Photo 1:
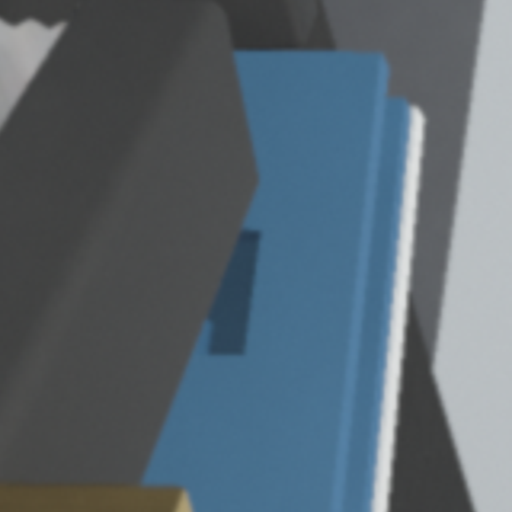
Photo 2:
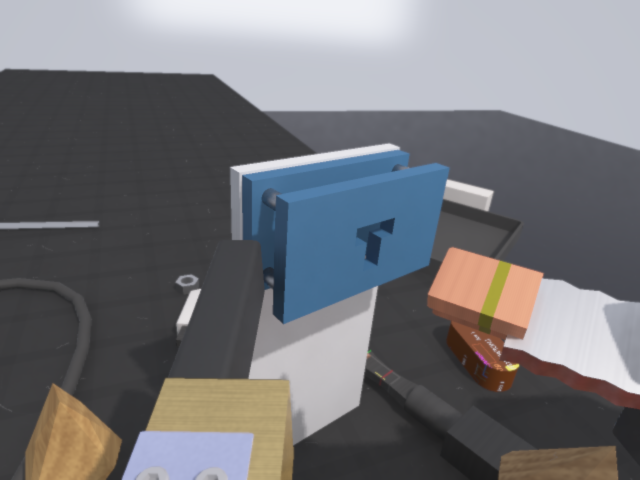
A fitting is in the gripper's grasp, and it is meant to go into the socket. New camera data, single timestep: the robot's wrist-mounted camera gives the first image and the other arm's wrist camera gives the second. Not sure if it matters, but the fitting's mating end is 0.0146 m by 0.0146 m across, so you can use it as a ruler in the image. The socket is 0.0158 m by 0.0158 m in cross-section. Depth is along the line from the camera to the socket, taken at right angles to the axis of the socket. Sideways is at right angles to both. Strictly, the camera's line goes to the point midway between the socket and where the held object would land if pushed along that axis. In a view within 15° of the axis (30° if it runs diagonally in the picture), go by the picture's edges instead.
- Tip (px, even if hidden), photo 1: [169, 127]
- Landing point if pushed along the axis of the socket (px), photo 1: [249, 209]
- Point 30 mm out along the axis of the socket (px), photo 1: [101, 223]
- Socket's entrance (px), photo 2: [373, 246]
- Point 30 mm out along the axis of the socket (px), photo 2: [454, 293]
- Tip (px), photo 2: [437, 288]
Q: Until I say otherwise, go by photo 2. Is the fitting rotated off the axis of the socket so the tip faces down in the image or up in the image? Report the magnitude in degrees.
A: 12.6° down
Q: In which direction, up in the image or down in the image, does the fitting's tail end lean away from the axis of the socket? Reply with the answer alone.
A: Up
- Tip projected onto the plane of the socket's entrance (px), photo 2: [349, 236]
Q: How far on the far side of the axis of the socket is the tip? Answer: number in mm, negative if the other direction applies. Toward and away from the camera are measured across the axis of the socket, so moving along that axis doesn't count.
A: -12
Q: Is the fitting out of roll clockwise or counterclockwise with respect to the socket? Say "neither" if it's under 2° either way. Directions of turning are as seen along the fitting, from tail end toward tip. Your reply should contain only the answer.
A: Counterclockwise
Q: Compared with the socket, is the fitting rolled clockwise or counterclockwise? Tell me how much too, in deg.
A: 24.4° counterclockwise
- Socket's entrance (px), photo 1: [189, 290]
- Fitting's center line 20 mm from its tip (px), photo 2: [527, 318]
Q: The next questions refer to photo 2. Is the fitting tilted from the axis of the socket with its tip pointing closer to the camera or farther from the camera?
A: Closer
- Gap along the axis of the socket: 31 mm
